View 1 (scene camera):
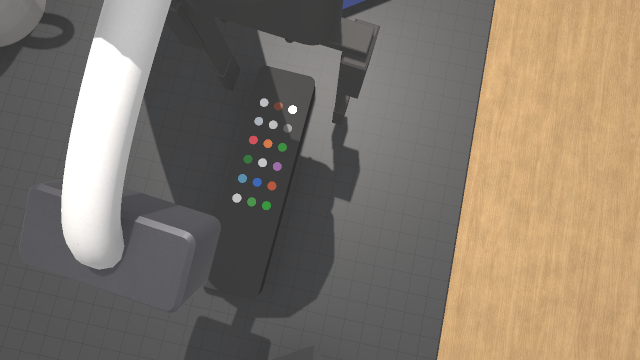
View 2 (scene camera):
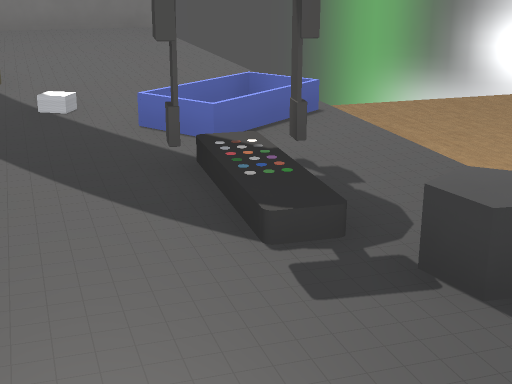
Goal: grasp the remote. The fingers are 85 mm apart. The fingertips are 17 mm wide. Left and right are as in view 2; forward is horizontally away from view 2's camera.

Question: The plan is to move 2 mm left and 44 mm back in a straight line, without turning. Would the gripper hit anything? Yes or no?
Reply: No
